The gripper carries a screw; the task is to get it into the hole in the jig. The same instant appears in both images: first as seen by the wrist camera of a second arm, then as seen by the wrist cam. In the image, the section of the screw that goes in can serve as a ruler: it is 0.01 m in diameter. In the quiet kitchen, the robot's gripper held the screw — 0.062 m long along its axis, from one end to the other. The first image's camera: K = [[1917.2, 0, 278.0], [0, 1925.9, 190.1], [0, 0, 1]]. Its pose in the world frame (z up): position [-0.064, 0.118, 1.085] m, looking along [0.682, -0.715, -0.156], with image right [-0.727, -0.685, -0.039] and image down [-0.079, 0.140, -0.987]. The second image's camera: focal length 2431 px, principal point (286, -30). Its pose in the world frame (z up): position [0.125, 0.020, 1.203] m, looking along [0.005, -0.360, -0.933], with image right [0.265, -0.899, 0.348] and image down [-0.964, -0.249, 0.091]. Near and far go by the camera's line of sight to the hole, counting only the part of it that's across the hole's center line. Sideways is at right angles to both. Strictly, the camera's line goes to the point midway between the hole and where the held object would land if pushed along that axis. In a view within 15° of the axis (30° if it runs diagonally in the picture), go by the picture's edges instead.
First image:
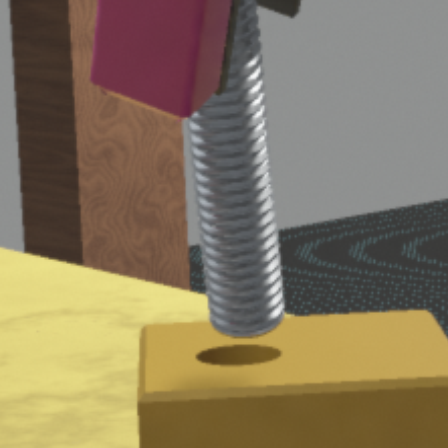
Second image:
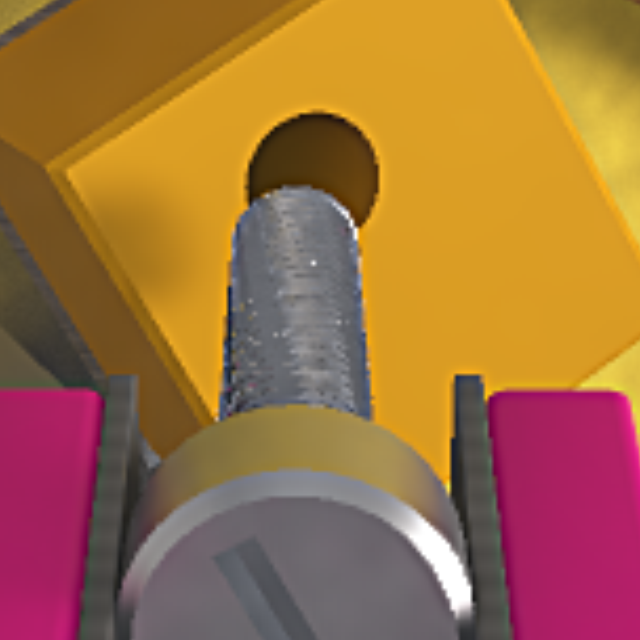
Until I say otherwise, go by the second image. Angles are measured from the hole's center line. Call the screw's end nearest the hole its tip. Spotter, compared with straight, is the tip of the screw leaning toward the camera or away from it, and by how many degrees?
Away from the camera, 15°
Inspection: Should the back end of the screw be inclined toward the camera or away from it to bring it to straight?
The back end should be inclined 15° away from the camera.
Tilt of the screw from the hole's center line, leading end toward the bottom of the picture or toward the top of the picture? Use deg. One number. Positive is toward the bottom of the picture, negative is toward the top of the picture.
-17
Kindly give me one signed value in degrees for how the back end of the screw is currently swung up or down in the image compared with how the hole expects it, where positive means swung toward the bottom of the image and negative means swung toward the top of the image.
+17°
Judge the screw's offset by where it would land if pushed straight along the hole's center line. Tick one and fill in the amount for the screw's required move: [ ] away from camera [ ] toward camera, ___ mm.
Away from camera, 2 mm
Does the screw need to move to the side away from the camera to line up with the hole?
Yes
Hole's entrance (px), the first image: (238, 354)
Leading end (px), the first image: (247, 318)
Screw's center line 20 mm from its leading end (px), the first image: (233, 184)
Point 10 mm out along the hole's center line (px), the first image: (235, 280)
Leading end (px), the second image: (295, 245)
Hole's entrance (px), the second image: (313, 183)
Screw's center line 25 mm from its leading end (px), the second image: (295, 371)
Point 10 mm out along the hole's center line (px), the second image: (360, 205)
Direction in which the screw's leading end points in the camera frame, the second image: [0.00, -0.23, 0.97]
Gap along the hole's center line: 6 mm
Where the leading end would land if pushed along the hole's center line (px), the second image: (268, 230)
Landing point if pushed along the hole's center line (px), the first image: (249, 363)
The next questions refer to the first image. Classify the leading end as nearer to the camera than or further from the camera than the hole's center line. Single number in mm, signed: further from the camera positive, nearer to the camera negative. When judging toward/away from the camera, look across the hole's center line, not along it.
-5
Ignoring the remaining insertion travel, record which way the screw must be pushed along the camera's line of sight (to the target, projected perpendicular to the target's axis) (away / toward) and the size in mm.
Away, 5 mm
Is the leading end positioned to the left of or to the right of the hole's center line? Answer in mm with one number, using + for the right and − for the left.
1
